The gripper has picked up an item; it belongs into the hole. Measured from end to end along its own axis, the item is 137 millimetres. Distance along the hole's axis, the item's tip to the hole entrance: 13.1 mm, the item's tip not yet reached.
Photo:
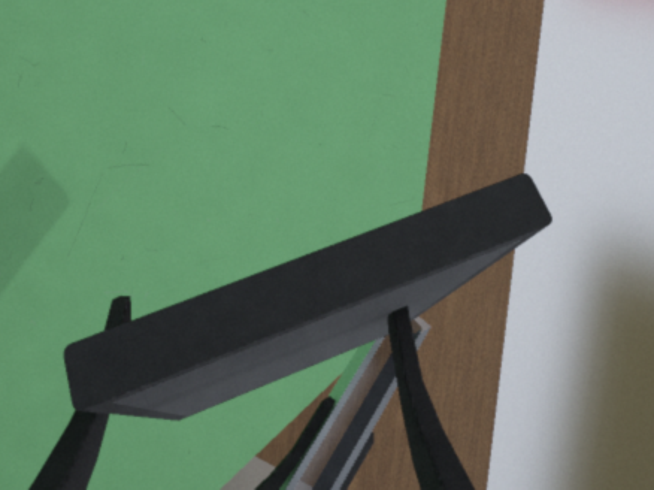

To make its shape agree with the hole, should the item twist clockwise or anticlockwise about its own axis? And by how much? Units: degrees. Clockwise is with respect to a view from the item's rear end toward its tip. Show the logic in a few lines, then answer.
Across its tip, its midline runs from (282, 345) to (291, 374)
Matched to the hole, that would run from (276, 350) to (297, 369)
So it's rolled about 33° clockwise
Final answer: 33° anticlockwise
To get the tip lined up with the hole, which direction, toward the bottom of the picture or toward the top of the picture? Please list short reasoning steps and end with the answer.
Tip at (287, 359), hole at (353, 419)
Gap along the axis ≈ 13.1 mm
Pushed straight in, it lands at (281, 366)
Its miss has a component of 52.4 px toward the top of the picture
Scale that way ≈ 3.84 px/mm
Offset = 52.4 / 3.84 = 13.6 mm
Final answer: down
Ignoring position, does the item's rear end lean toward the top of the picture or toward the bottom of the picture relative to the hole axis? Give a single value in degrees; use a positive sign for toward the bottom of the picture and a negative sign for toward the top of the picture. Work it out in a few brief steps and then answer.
Tip at (287, 359)
50 mm back along its center line: (294, 343)
If it were straight, that would be at (312, 327)
The difference has a component of 15.5 px toward the bottom of the picture
At about 4.71 px/mm, that's 15.5 / 4.71 = 3.3 mm
Its rear end leans asin(3.3 / 50) = 4° that way, so its tip points toward the top of the picture
Final answer: +4
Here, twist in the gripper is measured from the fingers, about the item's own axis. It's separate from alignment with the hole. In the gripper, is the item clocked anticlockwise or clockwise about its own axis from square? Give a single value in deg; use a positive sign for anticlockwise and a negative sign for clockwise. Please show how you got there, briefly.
Across its tip, its midline runs from (282, 345) to (291, 374)
Square in the fingers, that would run from (287, 344) to (286, 375)
So it's rolled about 21° anticlockwise
Final answer: +21
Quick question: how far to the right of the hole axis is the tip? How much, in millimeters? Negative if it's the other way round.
-21.3
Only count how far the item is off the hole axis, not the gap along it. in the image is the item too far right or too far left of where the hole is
too far left
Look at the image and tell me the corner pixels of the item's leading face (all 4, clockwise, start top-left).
(167, 391), (389, 302), (400, 329), (175, 422)
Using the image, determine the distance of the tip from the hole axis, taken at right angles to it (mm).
25.3
